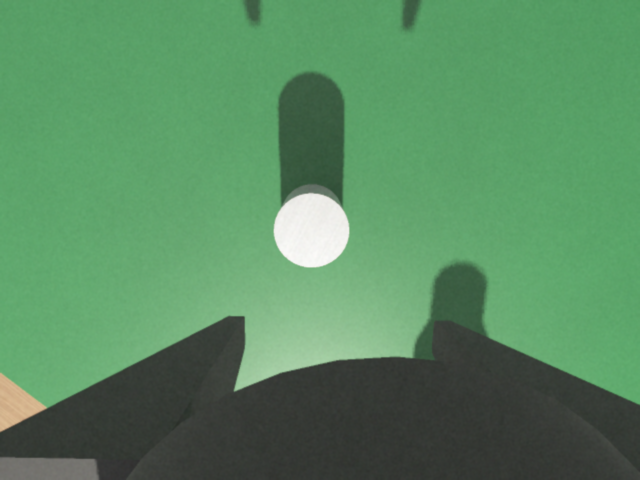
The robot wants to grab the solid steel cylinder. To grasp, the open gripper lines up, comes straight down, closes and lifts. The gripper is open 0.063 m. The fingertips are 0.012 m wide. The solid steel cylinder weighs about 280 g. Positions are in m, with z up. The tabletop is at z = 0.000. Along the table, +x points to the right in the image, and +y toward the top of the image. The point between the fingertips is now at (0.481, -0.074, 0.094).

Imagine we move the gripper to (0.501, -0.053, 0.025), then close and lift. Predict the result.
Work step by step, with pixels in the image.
Open fingertips: (307, 229) and (438, 232)
Their height above the table: 0.025 m
Way in: a finger hits the solid steel cylinder at (306, 247).
Answer: A finger hits the solid steel cylinder on the way in.
